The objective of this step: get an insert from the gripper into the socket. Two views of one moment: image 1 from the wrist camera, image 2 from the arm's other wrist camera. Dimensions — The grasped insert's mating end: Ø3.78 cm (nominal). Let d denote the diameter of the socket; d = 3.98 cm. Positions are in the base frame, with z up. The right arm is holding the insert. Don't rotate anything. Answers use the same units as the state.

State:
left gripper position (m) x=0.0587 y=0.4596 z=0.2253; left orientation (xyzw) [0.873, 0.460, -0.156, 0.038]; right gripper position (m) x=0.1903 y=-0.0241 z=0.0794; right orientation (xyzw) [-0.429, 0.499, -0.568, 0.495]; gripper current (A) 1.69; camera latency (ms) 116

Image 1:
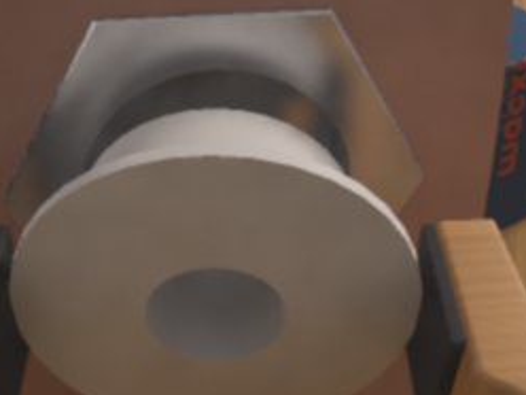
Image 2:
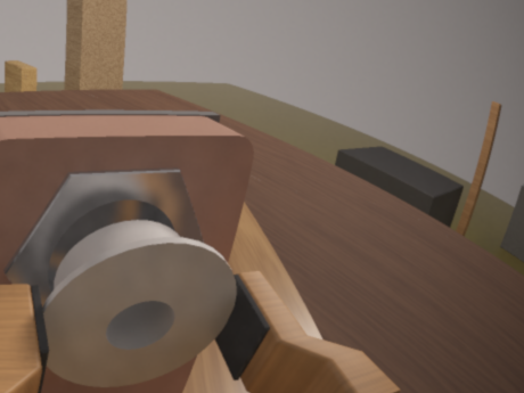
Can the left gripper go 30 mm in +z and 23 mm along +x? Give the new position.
x=0.0817 y=0.4596 z=0.2553
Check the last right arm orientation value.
[-0.429, 0.499, -0.568, 0.495]
